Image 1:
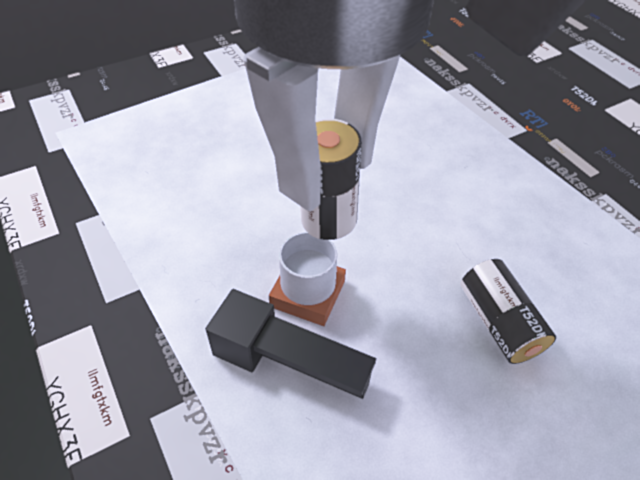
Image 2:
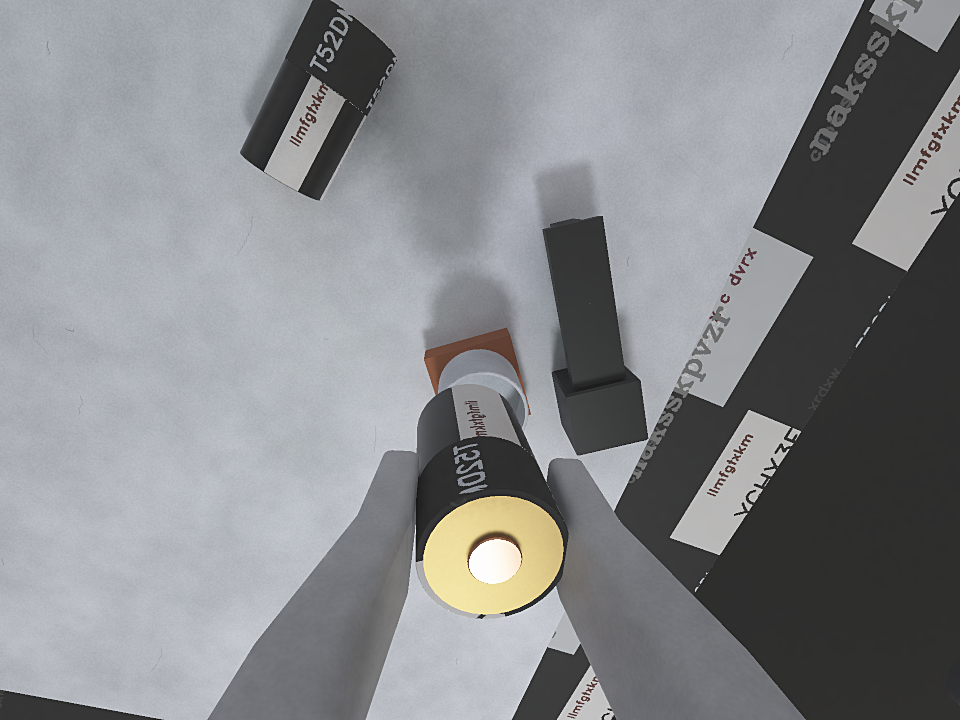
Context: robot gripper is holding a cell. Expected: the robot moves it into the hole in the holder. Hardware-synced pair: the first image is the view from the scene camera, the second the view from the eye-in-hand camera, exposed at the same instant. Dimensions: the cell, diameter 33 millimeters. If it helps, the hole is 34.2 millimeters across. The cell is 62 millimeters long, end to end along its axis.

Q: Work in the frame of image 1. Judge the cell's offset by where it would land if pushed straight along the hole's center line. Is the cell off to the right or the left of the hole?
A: It's off to the right.

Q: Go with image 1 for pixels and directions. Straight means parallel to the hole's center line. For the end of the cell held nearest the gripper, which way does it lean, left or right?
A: left

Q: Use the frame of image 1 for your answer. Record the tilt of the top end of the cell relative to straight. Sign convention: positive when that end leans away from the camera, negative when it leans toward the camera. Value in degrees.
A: -3°

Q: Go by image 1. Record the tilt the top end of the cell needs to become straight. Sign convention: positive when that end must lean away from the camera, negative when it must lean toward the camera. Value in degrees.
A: 3°

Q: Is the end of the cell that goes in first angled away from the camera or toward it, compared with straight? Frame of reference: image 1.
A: away
